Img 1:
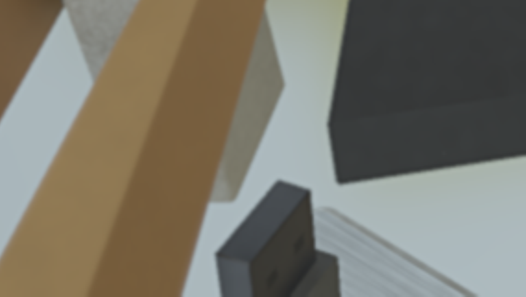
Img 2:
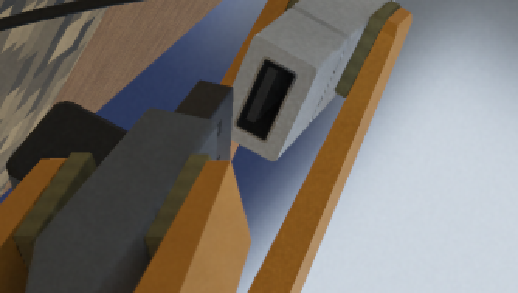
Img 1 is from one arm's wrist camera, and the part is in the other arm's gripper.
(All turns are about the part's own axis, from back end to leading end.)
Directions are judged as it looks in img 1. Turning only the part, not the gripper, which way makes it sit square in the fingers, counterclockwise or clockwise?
clockwise

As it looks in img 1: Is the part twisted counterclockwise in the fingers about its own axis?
yes
